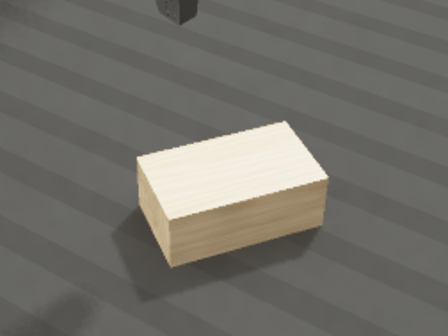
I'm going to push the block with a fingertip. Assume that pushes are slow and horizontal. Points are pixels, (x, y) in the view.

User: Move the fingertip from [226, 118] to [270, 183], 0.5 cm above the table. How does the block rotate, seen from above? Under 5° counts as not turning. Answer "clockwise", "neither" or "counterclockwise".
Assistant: clockwise

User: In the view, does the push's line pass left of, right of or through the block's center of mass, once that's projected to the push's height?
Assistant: Right of it

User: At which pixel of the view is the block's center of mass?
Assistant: [230, 191]

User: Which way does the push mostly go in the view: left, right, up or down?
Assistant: down
